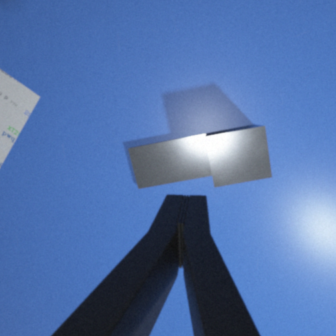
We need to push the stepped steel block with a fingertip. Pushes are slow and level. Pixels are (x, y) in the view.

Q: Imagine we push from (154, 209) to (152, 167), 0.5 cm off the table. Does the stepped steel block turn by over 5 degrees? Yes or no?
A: Yes
